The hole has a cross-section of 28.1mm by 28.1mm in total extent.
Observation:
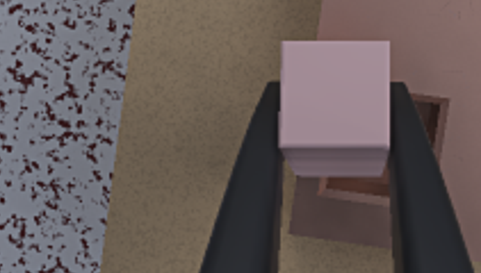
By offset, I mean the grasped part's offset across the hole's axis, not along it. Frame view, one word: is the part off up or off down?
up
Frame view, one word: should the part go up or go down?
down
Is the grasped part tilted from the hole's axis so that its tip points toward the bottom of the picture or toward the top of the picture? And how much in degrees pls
down, 18°
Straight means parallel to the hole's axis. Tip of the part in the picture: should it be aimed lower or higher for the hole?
higher
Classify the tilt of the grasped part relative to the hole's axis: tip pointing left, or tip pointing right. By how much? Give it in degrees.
right, 1°
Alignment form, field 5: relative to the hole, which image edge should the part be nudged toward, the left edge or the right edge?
Right edge
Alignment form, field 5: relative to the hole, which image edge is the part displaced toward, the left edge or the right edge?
Left edge
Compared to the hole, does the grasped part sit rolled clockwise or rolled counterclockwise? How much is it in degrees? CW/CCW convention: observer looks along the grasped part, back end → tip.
counterclockwise, 8°
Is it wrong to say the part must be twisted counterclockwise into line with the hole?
Yes
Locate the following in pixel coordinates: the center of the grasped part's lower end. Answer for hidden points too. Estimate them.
(338, 134)
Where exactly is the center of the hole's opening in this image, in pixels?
(383, 147)
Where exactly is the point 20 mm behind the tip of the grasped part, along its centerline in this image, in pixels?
(337, 120)
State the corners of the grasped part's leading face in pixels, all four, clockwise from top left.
(299, 95), (378, 95), (378, 174), (298, 173)
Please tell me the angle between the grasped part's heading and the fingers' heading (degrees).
59°
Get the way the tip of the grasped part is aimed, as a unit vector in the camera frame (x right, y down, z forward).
[0.02, 0.25, 0.97]
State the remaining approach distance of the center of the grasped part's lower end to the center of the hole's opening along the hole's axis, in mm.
Can't tell exactly when looking along the axis: about 8 to 30 mm. A side view would settle it.
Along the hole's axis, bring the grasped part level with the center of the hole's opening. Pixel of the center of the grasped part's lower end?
(338, 128)
